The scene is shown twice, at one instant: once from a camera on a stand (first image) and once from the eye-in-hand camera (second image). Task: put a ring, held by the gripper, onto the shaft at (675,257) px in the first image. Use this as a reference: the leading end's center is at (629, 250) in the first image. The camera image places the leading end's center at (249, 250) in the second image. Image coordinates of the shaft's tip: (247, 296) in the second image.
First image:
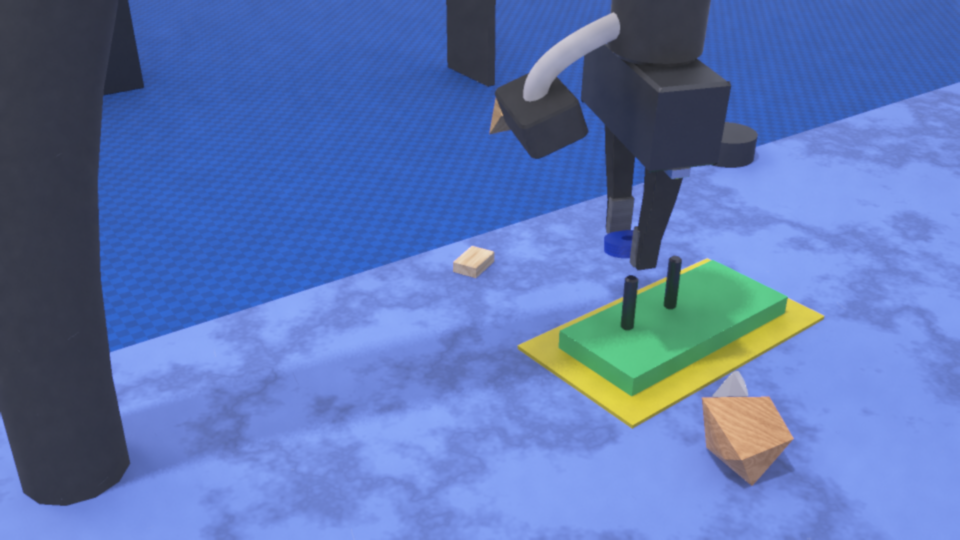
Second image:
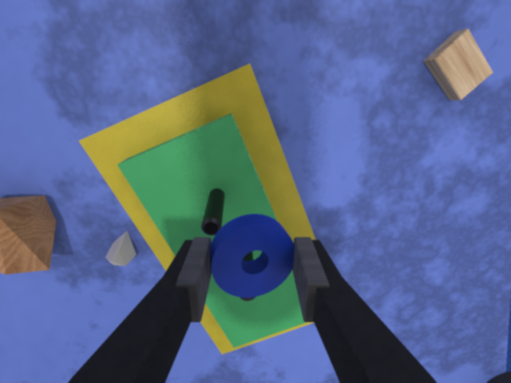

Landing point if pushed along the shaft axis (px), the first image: (628, 264)
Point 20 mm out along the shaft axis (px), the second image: (249, 331)
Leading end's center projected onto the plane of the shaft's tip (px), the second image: (248, 236)

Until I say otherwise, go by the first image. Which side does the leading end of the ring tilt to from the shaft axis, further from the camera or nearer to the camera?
Nearer

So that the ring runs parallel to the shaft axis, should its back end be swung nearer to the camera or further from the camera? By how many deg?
Nearer, 9°
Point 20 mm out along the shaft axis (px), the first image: (678, 231)
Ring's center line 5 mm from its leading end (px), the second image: (252, 257)
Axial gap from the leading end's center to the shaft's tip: 10.4 mm
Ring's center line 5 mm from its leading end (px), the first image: (629, 243)

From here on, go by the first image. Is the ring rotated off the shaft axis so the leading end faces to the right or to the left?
Right

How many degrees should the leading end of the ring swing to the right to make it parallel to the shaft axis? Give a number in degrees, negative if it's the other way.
-5

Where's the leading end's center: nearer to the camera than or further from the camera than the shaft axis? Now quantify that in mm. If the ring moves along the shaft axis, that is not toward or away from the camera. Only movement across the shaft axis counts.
Nearer, 15.2 mm

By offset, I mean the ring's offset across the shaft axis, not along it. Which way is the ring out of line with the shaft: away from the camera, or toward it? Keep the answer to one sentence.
It is out of line toward the camera.

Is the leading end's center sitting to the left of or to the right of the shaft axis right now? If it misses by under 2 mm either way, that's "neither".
Left

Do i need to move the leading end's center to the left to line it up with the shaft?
No
